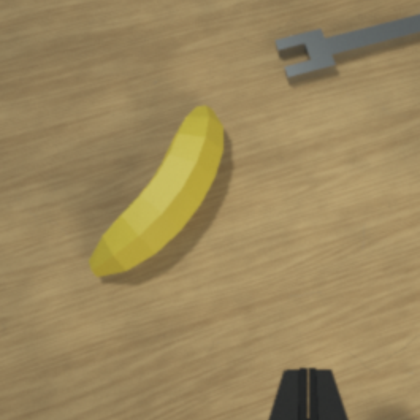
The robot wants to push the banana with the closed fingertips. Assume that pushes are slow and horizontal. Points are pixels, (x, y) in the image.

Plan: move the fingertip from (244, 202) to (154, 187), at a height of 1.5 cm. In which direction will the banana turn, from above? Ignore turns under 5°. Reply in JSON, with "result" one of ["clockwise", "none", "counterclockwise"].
{"result": "none"}
